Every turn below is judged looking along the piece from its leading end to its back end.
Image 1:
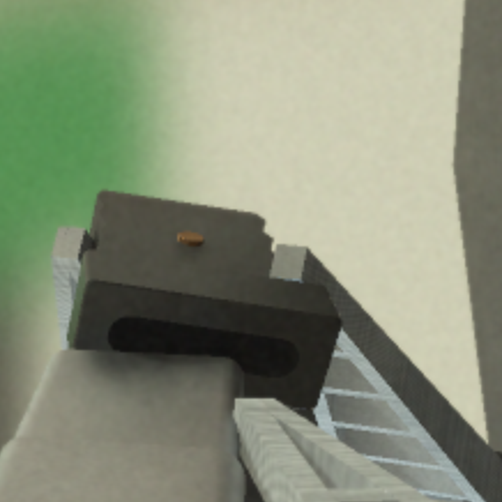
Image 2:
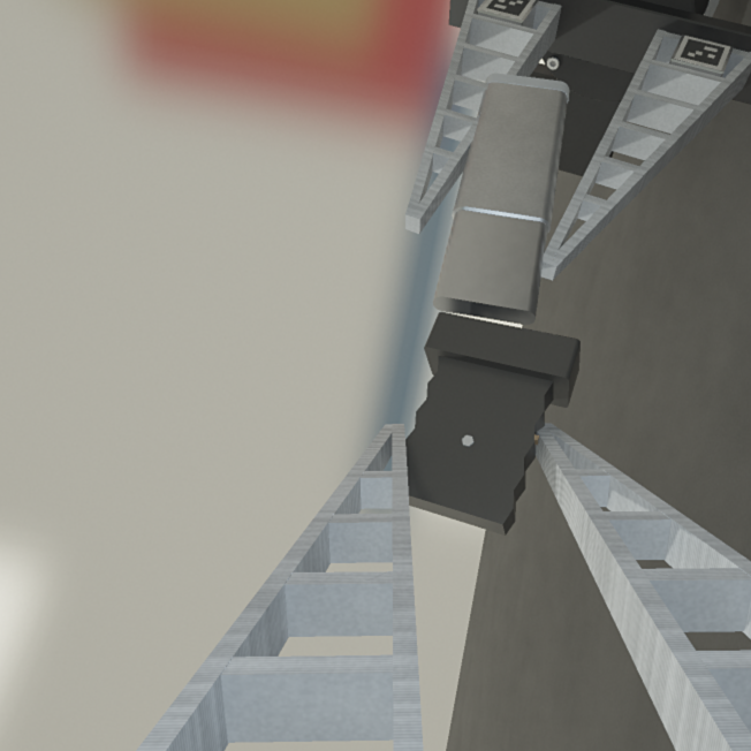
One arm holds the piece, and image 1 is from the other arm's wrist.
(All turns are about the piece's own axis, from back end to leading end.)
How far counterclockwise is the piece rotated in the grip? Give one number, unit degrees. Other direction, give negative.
-13.2
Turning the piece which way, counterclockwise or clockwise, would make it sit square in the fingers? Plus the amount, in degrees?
Counterclockwise, 13.2°
